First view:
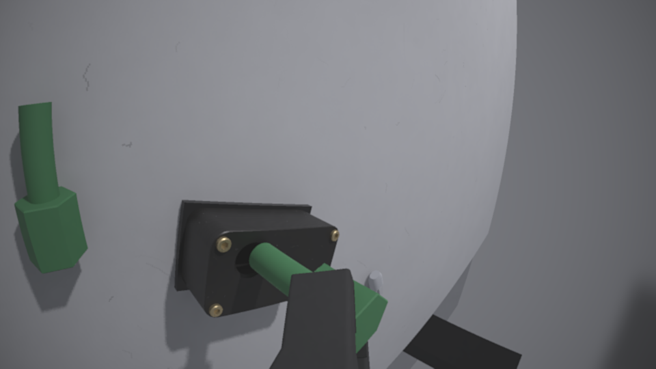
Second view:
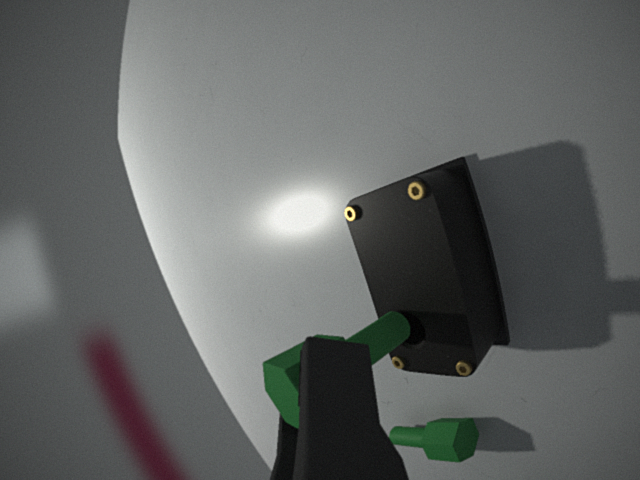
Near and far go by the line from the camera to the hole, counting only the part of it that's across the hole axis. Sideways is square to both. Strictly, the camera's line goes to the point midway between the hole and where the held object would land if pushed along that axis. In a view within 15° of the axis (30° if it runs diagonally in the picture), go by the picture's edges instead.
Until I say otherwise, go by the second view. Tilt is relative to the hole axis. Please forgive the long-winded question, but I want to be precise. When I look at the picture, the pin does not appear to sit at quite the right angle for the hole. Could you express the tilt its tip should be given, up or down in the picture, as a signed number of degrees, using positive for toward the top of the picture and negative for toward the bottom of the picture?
+1.7°
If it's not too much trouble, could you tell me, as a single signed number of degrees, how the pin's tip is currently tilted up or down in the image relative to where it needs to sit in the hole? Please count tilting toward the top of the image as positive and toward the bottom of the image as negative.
-1.7°
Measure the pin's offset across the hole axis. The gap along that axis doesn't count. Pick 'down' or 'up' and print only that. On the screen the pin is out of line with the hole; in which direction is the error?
up
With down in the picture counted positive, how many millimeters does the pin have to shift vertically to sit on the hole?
4 mm
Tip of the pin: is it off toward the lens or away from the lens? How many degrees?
Away from the lens, 1.5°
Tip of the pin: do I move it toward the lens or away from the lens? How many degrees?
Toward the lens, 1.5°
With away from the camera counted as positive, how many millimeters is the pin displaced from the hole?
1 mm
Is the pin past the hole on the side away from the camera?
Yes
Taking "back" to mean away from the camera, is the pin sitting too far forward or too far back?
too far back
